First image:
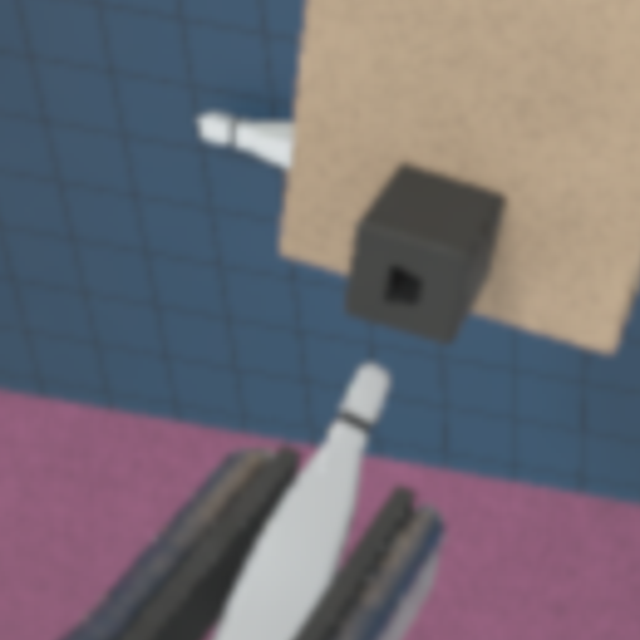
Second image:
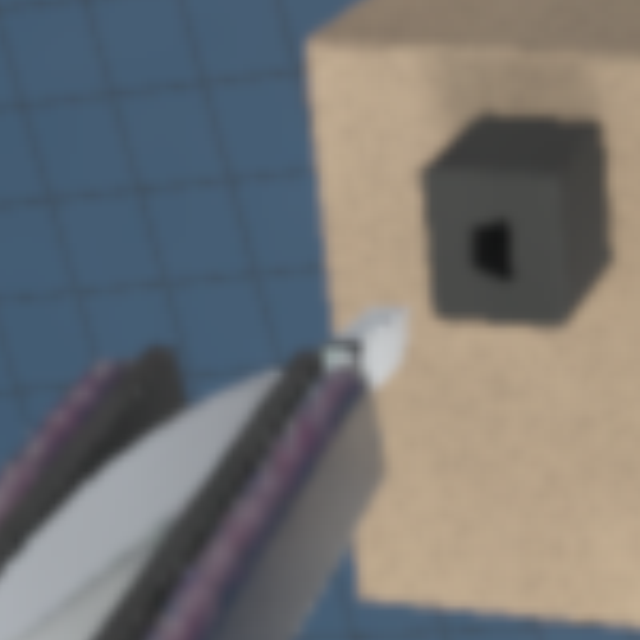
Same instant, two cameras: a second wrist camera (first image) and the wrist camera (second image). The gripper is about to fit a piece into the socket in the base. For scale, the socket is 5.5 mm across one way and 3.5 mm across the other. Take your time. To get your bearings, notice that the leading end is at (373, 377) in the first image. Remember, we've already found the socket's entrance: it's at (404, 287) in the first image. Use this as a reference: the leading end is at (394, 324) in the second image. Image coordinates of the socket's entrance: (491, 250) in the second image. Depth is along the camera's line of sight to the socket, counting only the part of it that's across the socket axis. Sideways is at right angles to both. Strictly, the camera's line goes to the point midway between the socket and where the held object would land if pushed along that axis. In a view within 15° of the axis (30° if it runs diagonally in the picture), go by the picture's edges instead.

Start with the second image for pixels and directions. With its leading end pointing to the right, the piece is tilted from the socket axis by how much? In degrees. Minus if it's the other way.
7
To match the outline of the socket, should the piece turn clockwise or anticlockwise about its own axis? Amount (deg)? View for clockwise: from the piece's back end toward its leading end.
Hard to tell from this view: probably between 6° anticlockwise and 34° anticlockwise. I'd look again from closer, or from another side.
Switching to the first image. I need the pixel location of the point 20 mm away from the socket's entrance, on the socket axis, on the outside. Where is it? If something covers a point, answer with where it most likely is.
(296, 455)
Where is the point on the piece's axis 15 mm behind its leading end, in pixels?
(308, 529)
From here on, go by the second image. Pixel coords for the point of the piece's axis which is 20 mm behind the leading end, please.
(180, 499)
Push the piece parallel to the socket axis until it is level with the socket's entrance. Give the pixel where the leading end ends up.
(465, 247)
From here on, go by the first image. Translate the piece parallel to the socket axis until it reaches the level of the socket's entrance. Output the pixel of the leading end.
(424, 294)
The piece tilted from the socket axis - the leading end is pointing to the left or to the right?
left
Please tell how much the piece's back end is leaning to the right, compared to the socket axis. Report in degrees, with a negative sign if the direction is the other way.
8
